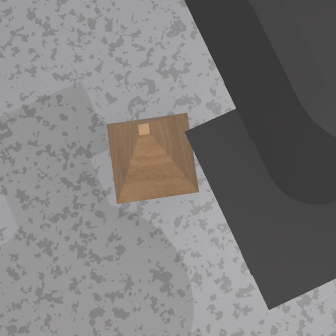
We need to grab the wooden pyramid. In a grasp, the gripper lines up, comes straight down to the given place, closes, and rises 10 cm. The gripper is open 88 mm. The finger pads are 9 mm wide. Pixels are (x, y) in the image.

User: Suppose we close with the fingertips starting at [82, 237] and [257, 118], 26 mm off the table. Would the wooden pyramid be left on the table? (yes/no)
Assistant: yes
